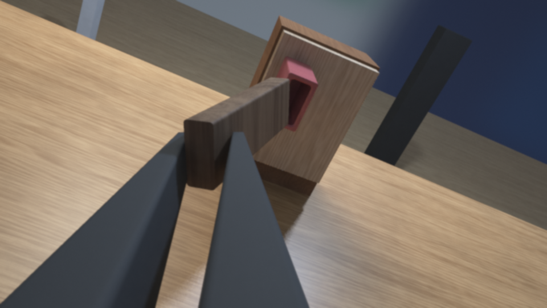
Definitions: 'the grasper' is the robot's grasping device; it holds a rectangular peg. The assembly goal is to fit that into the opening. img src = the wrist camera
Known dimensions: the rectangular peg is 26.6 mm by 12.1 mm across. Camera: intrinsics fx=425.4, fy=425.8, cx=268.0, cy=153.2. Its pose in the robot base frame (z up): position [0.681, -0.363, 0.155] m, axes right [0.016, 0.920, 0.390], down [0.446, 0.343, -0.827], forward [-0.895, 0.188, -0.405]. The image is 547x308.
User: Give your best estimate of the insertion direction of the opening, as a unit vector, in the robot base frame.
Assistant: [-1.00, 0.00, 0.00]
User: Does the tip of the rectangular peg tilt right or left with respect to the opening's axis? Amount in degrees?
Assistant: 19° right
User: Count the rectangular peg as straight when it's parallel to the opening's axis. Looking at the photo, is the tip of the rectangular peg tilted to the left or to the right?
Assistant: To the right.
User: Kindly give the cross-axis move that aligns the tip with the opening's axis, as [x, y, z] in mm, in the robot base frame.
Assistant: [0.0, 11.0, -2.5]
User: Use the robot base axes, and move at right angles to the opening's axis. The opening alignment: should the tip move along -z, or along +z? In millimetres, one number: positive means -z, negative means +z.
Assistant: 2.5
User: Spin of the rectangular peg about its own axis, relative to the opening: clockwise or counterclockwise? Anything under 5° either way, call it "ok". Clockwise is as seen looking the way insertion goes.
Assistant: Counterclockwise
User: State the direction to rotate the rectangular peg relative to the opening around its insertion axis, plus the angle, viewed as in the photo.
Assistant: clockwise, 23°
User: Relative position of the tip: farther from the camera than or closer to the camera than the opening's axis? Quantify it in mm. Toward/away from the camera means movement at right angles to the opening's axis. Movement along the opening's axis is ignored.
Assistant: 8.1 mm closer
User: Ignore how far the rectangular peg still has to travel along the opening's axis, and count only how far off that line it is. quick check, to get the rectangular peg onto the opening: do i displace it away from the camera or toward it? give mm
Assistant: away from the camera, 8.1 mm
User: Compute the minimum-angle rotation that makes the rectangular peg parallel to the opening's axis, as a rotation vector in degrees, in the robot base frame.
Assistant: [0, -2, 21]
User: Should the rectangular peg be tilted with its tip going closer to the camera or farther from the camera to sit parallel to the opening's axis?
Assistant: Closer
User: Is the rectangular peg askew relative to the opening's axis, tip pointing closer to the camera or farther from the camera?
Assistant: Farther
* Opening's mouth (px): [292, 103]
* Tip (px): [278, 101]
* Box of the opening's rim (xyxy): [273, 78, 312, 126]
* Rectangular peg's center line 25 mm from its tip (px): [263, 112]
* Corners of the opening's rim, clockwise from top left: [292, 78], [312, 86], [293, 126], [273, 119]
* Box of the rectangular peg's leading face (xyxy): [268, 77, 289, 125]
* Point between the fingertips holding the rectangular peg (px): [212, 145]
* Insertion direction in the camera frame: [-0.02, -0.45, 0.89]
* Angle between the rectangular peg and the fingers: 22°
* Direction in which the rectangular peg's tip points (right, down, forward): [0.33, -0.32, 0.89]
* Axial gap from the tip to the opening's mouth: 15.3 mm
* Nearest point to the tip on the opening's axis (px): [294, 112]
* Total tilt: 22°
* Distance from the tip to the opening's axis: 11.3 mm
